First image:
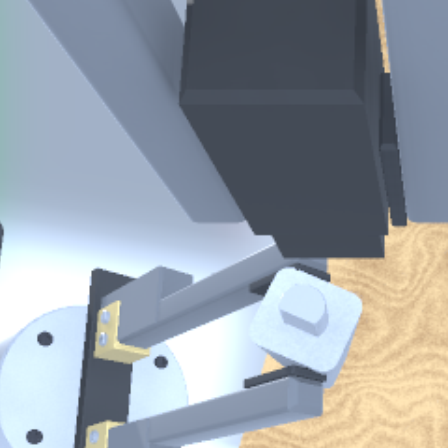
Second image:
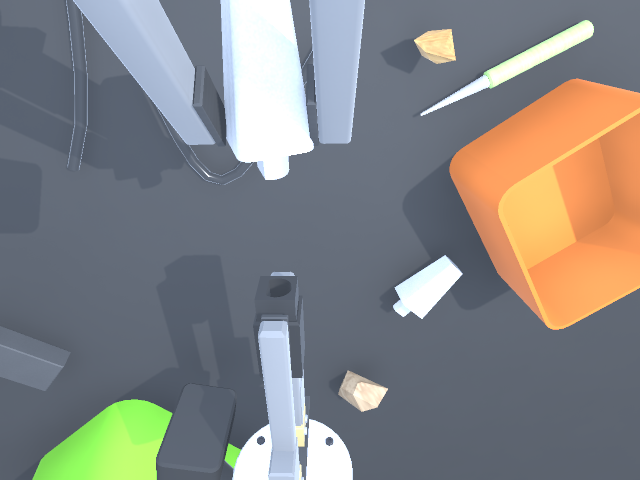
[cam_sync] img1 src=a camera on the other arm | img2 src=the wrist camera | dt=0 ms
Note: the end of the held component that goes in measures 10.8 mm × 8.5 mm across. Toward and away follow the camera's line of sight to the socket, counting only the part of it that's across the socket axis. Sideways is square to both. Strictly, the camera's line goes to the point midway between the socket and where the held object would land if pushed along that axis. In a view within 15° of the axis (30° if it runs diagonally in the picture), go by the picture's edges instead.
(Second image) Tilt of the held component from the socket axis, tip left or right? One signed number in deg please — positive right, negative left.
1
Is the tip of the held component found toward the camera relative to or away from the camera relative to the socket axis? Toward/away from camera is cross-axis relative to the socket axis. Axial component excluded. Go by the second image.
toward
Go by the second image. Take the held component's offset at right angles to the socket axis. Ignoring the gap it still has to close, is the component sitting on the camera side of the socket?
Yes
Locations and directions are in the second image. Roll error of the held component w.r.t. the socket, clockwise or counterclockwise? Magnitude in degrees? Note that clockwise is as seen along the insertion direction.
23 deg counterclockwise
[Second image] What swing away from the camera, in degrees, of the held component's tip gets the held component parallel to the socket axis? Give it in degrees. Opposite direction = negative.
-5
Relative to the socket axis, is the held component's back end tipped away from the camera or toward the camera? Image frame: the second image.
toward
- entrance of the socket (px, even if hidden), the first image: (335, 211)
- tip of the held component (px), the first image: (302, 305)
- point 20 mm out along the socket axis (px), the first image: (351, 261)
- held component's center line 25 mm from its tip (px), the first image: (311, 337)
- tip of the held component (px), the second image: (271, 172)
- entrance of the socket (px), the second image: (276, 287)
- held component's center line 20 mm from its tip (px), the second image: (264, 105)
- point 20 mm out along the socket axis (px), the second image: (273, 245)
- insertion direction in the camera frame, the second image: [0.02, 0.86, 0.52]
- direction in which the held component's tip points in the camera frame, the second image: [0.02, 0.80, 0.59]
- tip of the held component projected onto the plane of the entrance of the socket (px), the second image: (283, 314)
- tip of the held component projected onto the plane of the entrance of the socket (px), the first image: (236, 187)
